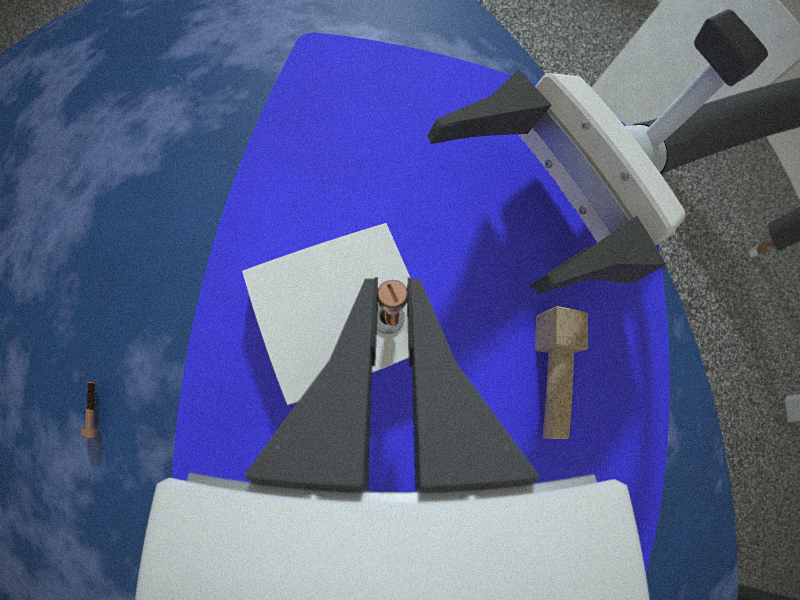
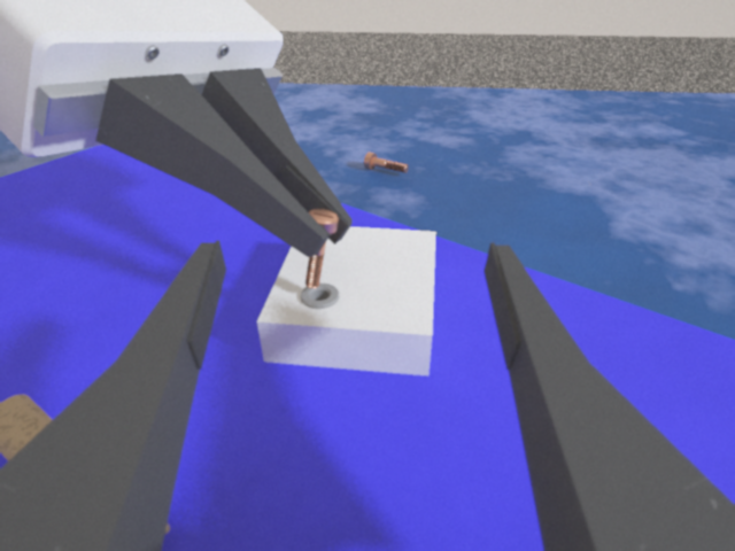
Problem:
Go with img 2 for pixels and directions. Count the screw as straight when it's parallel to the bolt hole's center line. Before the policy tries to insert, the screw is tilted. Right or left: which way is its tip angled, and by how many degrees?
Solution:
Left, 12 degrees
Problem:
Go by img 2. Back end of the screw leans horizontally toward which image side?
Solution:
Right
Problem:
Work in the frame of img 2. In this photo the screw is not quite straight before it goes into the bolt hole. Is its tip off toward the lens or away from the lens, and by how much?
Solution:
Toward the lens, 3°
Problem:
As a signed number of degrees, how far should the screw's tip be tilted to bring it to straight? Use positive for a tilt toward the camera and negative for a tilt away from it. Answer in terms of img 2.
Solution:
-3°
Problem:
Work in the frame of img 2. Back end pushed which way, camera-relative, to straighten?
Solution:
Toward the camera.
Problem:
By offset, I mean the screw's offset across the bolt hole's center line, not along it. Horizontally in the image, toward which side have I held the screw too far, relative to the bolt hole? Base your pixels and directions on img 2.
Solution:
The left.
